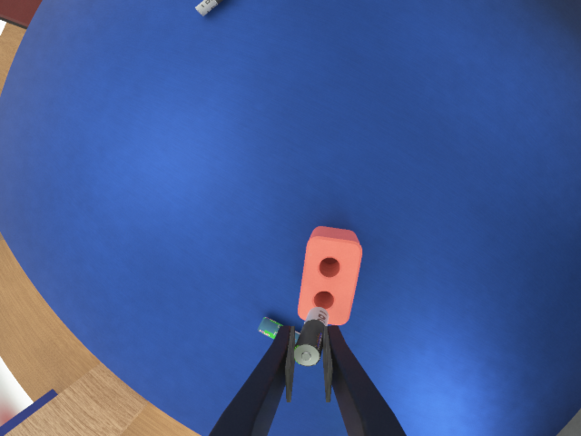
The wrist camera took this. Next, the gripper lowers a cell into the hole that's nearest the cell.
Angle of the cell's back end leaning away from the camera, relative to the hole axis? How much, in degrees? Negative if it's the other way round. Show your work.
Tip at (318, 316)
50 mm back along its center line: (306, 355)
If it were straight, that would be at (311, 360)
The difference has a component of 4.5 px towards the camera
At about 1.53 px/mm, that's 4.5 / 1.53 = 2.9 mm
Its back end leans asin(2.9 / 50) = 3° that way, so its tip points away from the camera
So: -3
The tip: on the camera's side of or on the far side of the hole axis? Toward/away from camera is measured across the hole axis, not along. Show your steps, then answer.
Tip at (318, 316), hole at (323, 300)
Gap along the axis ≈ 17.2 mm
Pushed straight in, it lands at (319, 305)
Its miss has a component of 4.9 px away from the camera
Scale that way ≈ 1.23 px/mm
Offset = 4.9 / 1.23 = 4.0 mm
So: far side
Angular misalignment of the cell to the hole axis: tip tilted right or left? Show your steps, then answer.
Tip at (318, 316)
50 mm back along its center line: (306, 355)
If it were straight, that would be at (311, 360)
The difference has a component of 6.0 px left
At about 2.0 px/mm, that's 6.0 / 2.0 = 3.0 mm
Its back end leans asin(3.0 / 50) = 3° that way, so its tip points right
So: right
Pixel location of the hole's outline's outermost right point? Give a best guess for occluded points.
(334, 301)
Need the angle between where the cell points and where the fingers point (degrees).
8°
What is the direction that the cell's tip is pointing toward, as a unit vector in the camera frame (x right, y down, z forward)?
[0.21, -0.05, 0.98]
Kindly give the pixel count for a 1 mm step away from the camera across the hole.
1.2
